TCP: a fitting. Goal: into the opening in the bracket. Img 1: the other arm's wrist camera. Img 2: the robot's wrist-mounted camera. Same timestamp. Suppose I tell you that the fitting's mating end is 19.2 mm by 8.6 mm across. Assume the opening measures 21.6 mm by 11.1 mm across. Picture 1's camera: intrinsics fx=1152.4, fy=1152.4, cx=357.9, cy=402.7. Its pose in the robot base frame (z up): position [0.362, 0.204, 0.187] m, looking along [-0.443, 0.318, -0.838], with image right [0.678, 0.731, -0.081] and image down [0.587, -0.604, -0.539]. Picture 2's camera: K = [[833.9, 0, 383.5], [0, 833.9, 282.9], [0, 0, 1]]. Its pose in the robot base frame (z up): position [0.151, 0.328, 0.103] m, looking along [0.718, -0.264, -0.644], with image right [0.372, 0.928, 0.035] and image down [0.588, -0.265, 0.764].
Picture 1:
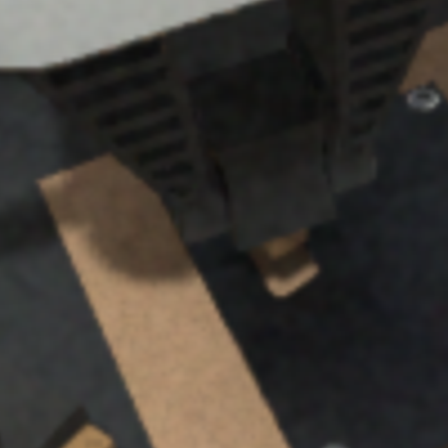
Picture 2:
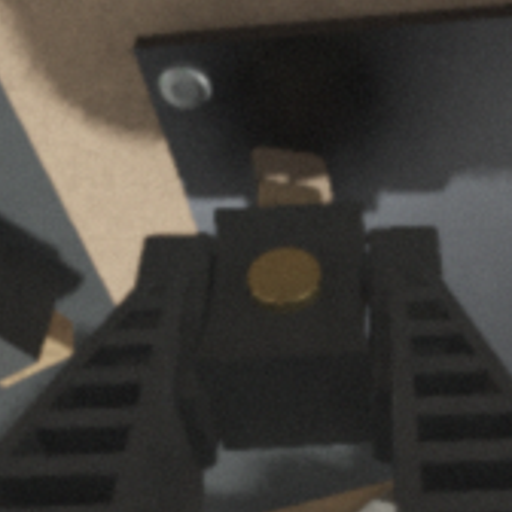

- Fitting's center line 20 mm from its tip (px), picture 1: (261, 146)
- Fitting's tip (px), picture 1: (275, 221)
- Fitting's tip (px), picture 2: (296, 224)
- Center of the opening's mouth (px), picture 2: (294, 199)
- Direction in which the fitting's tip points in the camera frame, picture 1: [0.07, 0.56, 0.83]
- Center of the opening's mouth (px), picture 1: (280, 251)
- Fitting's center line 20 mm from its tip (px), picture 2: (293, 332)
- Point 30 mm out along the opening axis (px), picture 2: (287, 361)
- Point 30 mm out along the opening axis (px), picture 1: (257, 142)
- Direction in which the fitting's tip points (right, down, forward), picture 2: [-0.05, -0.75, 0.66]
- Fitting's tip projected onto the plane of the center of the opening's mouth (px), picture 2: (298, 192)
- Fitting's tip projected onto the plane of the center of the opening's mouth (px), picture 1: (280, 244)
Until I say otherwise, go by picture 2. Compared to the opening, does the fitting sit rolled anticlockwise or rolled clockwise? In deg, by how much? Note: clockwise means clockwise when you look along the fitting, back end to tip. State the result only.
2.9° clockwise
